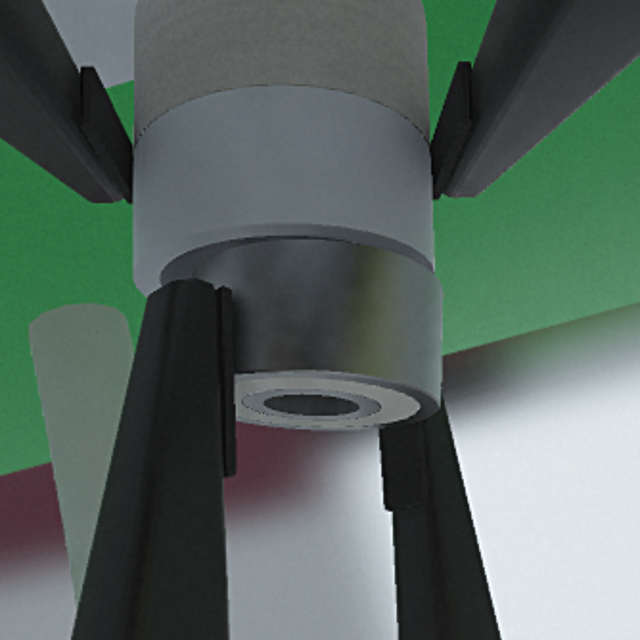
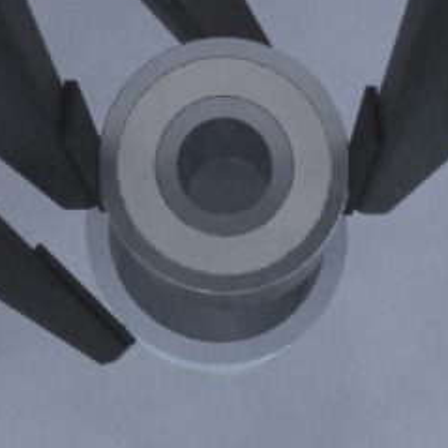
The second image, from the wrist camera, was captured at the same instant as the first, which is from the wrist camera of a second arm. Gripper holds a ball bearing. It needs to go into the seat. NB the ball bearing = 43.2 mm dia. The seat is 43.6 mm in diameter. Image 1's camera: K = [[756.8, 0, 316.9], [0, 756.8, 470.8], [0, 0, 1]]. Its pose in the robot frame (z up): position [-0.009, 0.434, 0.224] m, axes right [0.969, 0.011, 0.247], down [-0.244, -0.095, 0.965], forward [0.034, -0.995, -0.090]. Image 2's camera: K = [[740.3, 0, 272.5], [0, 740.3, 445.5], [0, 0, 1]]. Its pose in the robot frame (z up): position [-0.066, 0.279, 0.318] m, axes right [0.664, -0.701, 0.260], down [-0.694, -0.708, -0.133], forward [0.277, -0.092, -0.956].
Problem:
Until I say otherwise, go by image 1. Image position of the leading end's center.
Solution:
x=316, y=294
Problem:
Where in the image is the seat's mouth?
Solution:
x=285, y=285
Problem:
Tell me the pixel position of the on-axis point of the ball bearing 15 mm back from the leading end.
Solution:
x=312, y=378
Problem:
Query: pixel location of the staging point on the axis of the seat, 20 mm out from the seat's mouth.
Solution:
x=286, y=396
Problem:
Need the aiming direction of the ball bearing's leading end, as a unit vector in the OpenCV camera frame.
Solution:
[0.04, -0.99, 0.14]
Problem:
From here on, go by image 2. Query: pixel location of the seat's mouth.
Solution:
x=218, y=233
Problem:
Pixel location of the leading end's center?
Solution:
x=228, y=199
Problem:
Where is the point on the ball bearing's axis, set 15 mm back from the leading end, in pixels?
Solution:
x=225, y=175
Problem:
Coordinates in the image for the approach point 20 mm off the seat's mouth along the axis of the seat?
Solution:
x=222, y=204
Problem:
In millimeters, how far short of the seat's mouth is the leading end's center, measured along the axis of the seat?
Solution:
3 mm
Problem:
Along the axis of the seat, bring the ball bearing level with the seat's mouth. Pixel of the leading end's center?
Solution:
x=227, y=203
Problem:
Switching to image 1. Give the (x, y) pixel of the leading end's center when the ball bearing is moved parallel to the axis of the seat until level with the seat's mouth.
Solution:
x=316, y=279
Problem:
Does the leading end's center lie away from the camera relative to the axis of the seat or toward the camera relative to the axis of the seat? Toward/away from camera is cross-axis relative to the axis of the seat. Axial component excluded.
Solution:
Toward
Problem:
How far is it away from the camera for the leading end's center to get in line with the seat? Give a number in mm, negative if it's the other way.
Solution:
3
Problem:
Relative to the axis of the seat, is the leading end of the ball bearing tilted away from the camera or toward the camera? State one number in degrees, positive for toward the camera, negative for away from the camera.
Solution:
-2
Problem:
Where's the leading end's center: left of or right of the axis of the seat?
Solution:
Right
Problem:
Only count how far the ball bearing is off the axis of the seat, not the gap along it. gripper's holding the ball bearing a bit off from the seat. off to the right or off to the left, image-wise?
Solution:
to the right
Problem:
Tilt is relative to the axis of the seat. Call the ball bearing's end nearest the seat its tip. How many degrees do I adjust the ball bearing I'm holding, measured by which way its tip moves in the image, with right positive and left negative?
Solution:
-4°
